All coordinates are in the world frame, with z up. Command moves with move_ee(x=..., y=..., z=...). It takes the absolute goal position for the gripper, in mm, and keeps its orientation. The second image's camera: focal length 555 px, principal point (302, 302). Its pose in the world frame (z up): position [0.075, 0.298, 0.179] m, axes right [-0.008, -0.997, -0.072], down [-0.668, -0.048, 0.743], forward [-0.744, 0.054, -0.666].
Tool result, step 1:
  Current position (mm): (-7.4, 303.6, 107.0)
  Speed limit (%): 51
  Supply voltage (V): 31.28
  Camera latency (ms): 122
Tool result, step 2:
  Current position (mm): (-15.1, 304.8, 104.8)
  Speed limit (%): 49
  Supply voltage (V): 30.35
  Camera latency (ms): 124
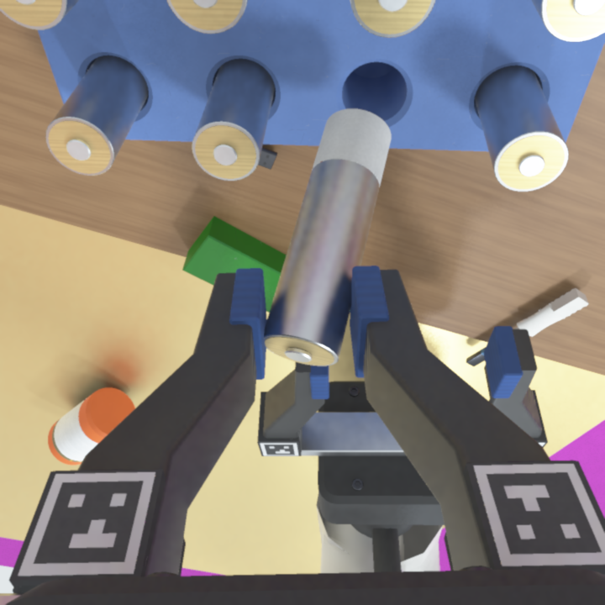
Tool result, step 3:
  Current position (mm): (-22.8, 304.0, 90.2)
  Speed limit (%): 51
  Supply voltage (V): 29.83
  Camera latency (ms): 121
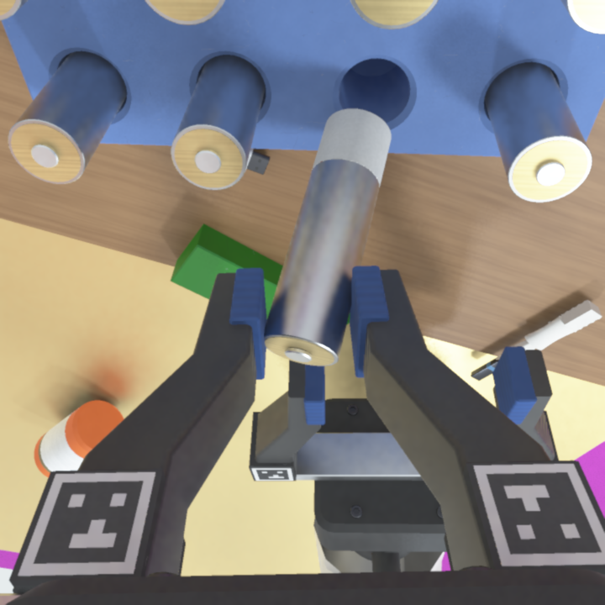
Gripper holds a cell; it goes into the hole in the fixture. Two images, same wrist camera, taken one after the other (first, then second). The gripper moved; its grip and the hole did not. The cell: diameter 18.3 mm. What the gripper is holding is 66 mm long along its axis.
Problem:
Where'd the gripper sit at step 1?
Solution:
(-7.4, 303.6, 107.0)

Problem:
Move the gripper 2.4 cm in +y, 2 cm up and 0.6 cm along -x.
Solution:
move_ee(x=-28.8, y=328.0, z=110.2)
